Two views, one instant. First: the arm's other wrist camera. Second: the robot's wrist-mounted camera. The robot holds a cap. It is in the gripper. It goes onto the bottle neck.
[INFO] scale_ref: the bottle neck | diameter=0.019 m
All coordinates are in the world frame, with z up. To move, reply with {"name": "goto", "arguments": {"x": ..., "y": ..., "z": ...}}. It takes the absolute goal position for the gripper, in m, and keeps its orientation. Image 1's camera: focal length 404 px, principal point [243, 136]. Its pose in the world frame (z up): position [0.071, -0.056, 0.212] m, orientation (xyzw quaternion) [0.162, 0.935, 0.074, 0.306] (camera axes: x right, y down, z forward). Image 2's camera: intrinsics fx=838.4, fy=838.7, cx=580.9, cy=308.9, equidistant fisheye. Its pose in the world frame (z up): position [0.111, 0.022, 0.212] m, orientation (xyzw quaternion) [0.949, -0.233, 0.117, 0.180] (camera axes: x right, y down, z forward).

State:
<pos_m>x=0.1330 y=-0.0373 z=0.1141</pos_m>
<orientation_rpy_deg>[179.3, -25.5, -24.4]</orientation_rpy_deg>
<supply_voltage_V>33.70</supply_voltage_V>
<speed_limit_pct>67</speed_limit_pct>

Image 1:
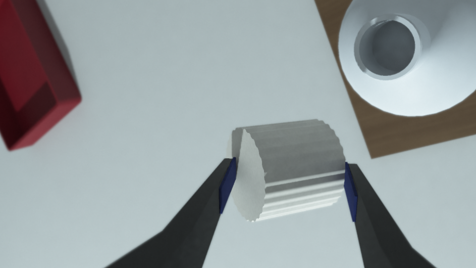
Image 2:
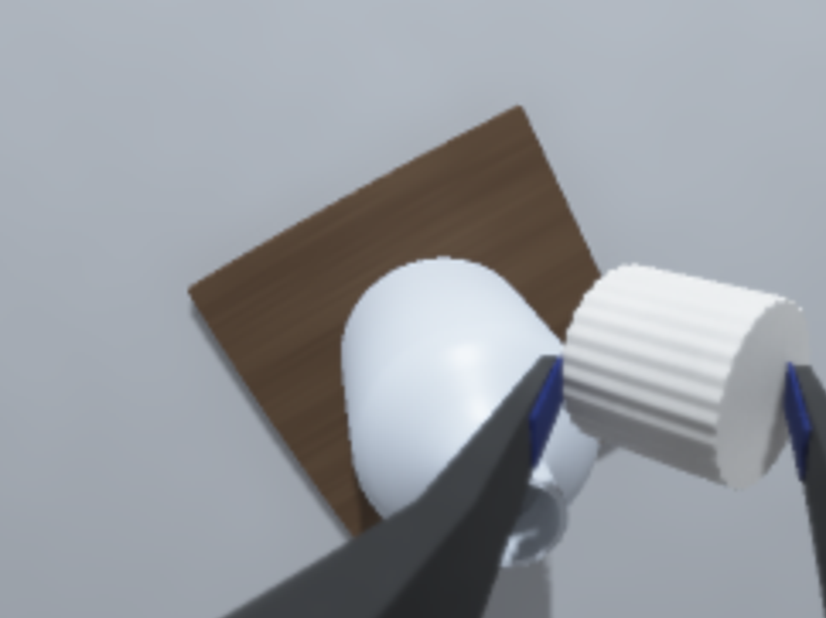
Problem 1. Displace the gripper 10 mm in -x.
{"name": "goto", "arguments": {"x": 0.1230, "y": -0.0373, "z": 0.1141}}
